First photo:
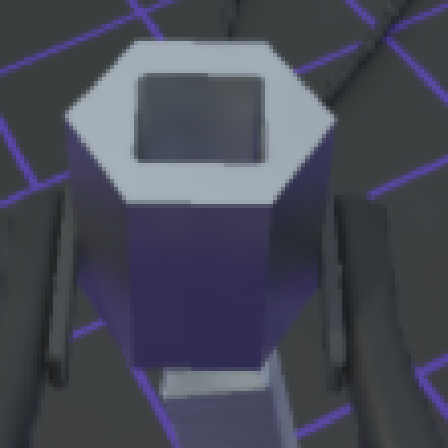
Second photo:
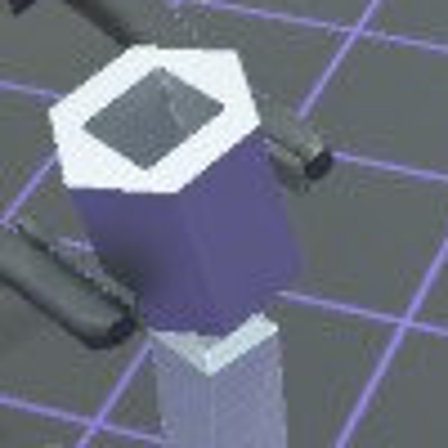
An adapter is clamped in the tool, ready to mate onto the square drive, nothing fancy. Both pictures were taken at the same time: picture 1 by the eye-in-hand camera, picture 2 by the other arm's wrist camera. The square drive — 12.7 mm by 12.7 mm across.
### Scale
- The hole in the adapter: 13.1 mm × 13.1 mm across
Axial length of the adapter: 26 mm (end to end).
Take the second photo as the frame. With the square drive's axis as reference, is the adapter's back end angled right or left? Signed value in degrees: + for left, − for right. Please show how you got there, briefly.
Lower end at (206, 264)
20 mm back along its center line: (166, 154)
If it were straight, that would be at (192, 140)
The difference has a component of 27.4 px left
At about 8.27 px/mm, that's 27.4 / 8.27 = 3.3 mm
Its back end leans asin(3.3 / 20) = 9° that way, so its lower end points right
Answer: 9
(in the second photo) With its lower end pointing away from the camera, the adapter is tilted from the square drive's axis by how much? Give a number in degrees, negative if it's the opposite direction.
5
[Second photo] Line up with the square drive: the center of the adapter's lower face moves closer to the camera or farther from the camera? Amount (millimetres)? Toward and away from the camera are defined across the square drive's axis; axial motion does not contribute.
0.0 mm
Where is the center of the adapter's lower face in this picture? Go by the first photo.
(198, 286)
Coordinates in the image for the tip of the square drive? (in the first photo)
(212, 339)
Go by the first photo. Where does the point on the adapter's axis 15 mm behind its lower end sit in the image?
(199, 195)
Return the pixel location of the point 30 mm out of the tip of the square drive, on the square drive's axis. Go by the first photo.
(162, 156)
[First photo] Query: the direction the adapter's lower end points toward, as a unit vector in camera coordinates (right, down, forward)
[-0.01, 0.73, 0.69]
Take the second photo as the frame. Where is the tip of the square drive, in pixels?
(211, 317)
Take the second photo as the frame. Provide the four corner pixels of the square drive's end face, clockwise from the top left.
(156, 318), (216, 280), (267, 317), (207, 356)
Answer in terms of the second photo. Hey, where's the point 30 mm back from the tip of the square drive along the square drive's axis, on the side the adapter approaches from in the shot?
(191, 135)
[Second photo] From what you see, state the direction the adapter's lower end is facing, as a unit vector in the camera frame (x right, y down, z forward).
[0.18, 0.63, 0.76]
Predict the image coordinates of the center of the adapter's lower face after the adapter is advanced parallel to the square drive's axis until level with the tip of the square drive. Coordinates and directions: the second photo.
(212, 318)
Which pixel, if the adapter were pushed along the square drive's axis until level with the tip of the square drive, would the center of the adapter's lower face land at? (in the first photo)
(212, 338)
